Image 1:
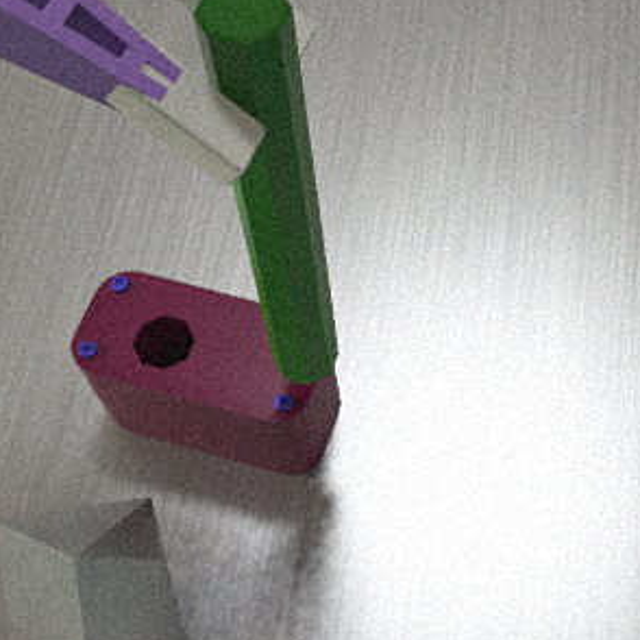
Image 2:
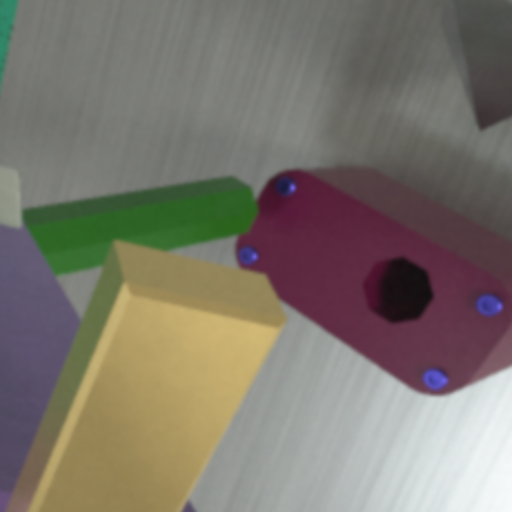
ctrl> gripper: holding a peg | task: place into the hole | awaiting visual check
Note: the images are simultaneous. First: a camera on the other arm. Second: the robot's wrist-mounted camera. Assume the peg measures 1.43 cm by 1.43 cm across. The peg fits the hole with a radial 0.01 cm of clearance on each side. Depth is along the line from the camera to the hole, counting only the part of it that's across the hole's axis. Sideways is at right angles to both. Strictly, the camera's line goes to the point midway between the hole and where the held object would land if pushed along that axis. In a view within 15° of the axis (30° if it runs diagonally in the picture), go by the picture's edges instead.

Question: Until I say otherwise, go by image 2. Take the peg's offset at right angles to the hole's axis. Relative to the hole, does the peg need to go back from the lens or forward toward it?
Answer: Forward toward the lens, 29.7 mm.
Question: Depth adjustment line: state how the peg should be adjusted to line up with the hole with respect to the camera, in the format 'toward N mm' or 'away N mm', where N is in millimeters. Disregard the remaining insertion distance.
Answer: toward 29.7 mm
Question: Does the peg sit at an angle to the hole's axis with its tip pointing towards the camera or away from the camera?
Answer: Towards
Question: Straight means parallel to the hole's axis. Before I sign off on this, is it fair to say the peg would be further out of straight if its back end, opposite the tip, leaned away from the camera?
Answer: Yes
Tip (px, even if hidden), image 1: (306, 358)
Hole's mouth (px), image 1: (163, 341)
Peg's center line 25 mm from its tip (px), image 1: (295, 295)
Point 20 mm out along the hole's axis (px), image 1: (143, 299)
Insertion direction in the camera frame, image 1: [0.01, 0.42, 0.91]
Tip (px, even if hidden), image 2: (231, 206)
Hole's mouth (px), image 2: (397, 290)
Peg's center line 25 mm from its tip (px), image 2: (167, 219)
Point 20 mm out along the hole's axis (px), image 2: (354, 301)
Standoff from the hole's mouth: 1.19 cm
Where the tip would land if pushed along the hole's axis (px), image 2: (258, 204)
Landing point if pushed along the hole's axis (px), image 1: (312, 382)
